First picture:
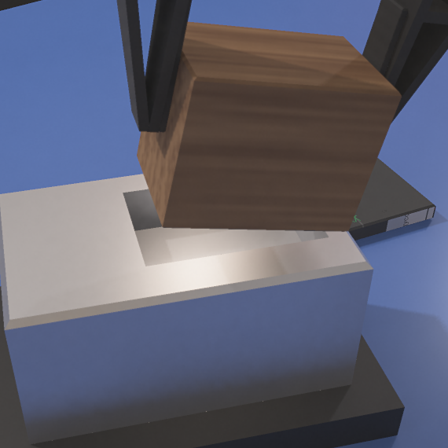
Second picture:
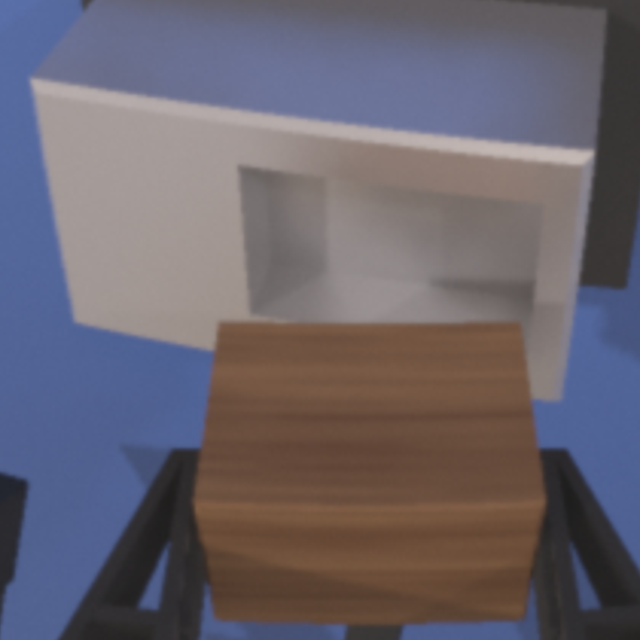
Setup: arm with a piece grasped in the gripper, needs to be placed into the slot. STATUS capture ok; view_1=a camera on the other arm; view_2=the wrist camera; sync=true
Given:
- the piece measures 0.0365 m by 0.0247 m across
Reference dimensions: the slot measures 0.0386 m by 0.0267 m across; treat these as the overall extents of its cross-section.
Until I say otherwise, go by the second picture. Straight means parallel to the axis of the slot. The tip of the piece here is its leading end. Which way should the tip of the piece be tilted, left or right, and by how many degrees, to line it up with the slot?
Right, 12 degrees
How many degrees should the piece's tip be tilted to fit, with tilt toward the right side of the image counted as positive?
12°
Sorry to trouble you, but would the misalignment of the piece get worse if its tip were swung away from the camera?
Yes
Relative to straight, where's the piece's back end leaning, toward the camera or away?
It's leaning toward the camera.
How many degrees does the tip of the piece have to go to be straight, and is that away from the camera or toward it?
2°, toward the camera
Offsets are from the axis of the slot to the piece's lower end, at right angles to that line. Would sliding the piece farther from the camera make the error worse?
Yes
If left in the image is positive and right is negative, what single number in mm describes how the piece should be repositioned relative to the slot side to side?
+2.4 mm
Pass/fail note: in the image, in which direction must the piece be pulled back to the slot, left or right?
Left
